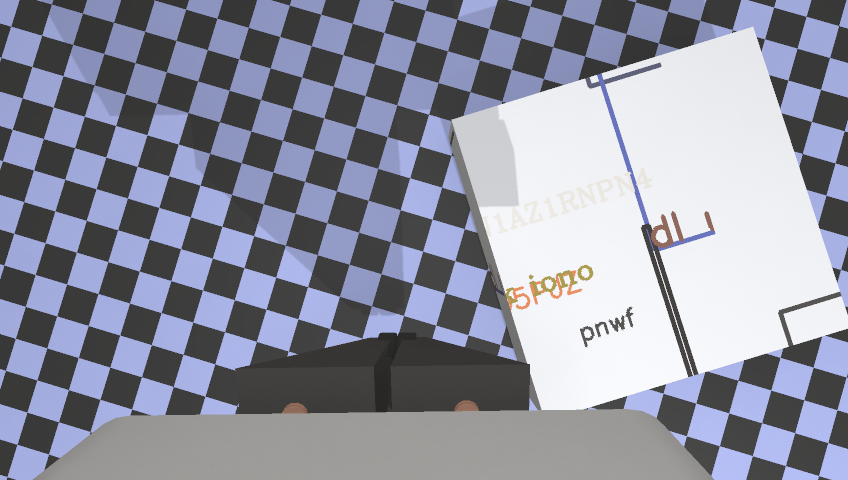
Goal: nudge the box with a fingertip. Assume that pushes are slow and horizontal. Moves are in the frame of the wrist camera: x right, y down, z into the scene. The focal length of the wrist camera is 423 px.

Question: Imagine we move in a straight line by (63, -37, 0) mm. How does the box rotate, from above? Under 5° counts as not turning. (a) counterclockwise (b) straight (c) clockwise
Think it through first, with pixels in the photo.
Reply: The push goes from (398, 357) to (600, 240).
In the photo, it goes mostly right.
The center of mass is at (632, 224). Projected to the push's height, it's at (637, 223).
The push's line passes through the center of mass.
Pushing right, through the center of mass, slides it with almost no turn.
Answer: b
